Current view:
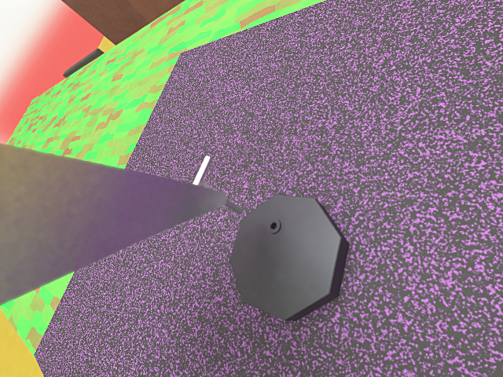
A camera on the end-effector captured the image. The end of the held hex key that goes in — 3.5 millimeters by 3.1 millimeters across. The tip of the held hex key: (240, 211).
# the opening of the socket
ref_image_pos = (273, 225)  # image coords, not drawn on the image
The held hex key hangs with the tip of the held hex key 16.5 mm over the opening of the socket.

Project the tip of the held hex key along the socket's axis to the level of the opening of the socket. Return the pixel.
(258, 221)
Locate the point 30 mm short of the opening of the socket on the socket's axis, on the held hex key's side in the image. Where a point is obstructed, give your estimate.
(240, 207)
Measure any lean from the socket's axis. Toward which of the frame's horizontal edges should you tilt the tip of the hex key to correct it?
Toward the top edge
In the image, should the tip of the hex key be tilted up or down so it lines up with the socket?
up
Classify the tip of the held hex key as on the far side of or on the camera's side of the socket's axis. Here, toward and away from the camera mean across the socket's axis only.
Far side
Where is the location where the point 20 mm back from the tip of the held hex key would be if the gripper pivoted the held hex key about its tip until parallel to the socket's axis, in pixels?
(215, 198)
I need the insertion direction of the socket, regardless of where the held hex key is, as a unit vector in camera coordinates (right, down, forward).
[0.56, 0.38, 0.73]
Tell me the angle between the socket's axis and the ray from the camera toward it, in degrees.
35
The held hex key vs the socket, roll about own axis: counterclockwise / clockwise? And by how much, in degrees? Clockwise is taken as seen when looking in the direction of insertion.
Can't tell exactly from this view: somewhere between 45 deg clockwise and 2 deg clockwise. A closer look or another angle would help.
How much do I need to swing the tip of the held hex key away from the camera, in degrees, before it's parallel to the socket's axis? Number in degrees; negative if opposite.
-1
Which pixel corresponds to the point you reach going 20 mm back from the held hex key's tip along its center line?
(217, 195)
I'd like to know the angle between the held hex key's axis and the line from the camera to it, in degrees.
42
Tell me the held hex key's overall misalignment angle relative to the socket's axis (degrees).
5
